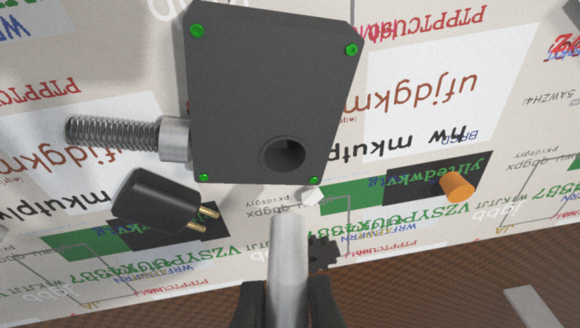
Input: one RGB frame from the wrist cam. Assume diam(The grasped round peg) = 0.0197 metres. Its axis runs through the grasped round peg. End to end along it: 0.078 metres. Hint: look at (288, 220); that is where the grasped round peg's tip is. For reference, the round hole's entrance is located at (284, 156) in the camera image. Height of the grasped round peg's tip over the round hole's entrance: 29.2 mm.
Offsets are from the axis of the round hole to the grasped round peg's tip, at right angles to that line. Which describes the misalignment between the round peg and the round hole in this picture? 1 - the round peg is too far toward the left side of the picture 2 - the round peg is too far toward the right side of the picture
1
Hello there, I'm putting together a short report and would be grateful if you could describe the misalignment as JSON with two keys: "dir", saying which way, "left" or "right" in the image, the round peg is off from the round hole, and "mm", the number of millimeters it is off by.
{"dir": "left", "mm": 4}
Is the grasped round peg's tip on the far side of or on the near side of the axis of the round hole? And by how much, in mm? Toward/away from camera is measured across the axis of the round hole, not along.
Far side, 19 mm
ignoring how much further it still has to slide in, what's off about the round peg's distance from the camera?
it's too far
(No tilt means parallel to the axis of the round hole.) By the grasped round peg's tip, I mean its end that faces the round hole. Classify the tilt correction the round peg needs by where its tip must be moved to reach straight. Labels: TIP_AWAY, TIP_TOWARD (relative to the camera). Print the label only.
TIP_AWAY
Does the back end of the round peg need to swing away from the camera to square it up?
No
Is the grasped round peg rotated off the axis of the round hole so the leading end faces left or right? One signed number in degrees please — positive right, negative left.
9
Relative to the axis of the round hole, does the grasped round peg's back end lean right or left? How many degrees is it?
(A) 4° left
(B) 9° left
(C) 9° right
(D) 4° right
B
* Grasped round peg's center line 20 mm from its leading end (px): (287, 258)
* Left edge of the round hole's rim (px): (263, 160)
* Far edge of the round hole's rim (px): (287, 172)
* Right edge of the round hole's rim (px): (305, 153)
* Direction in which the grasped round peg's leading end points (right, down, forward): [0.01, -0.84, 0.55]
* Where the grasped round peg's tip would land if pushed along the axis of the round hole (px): (282, 181)
